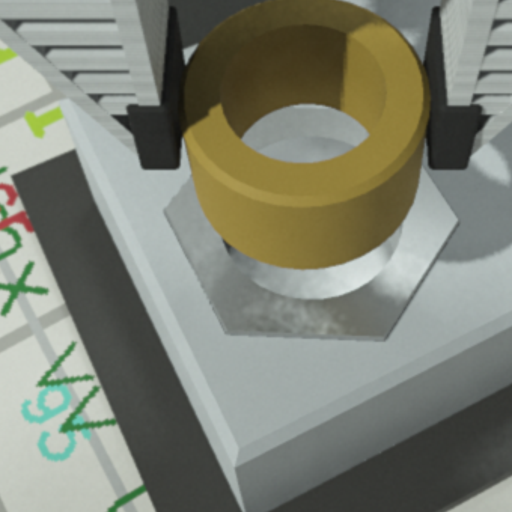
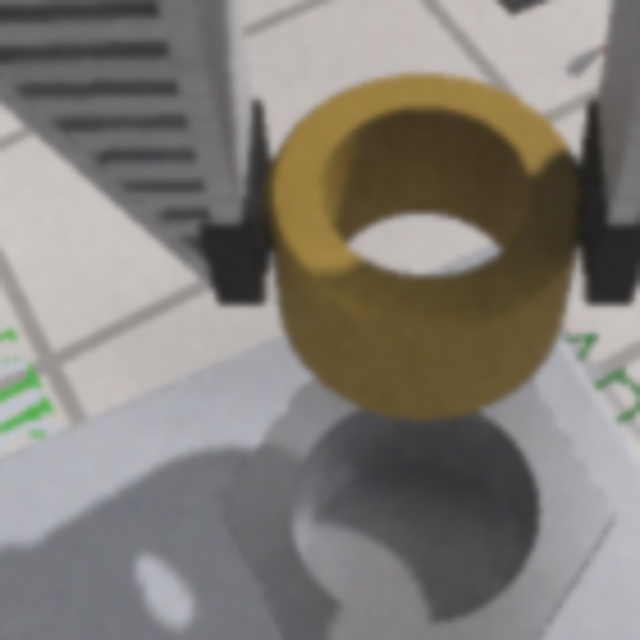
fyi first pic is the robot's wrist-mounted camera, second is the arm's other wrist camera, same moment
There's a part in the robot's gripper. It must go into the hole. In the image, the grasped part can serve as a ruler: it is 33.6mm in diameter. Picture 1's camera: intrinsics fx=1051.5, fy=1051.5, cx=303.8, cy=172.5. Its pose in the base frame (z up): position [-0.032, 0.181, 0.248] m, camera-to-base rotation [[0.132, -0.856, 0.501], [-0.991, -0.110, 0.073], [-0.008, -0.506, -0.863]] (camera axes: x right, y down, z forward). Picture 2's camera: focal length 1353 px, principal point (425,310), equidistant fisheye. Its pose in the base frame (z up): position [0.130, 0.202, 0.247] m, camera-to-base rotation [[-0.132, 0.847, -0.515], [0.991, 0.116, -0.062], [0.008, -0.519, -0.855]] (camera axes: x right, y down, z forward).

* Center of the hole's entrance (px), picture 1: (311,214)
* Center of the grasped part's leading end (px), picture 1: (306,166)
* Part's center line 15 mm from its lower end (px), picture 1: (304,111)
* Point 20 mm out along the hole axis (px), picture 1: (310,157)
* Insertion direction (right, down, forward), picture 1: [0.01, 0.51, 0.86]
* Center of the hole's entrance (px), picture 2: (415,506)
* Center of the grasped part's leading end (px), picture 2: (422,291)
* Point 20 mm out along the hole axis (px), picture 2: (416,443)
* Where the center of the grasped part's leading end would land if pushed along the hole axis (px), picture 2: (420,430)
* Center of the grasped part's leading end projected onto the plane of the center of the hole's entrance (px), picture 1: (307,271)
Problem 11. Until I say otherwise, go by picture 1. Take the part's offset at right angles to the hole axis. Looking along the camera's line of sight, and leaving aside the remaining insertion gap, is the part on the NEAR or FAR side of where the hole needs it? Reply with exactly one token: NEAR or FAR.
NEAR
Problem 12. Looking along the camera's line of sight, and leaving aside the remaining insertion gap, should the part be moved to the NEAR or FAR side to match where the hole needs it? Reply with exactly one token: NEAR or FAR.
FAR
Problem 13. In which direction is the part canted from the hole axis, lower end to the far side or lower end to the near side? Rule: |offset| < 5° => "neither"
neither
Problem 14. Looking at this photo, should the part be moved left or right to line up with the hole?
It should be moved right.
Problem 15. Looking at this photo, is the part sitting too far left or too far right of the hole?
It's sitting too far left.
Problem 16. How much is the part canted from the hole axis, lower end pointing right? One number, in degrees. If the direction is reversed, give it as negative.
+1
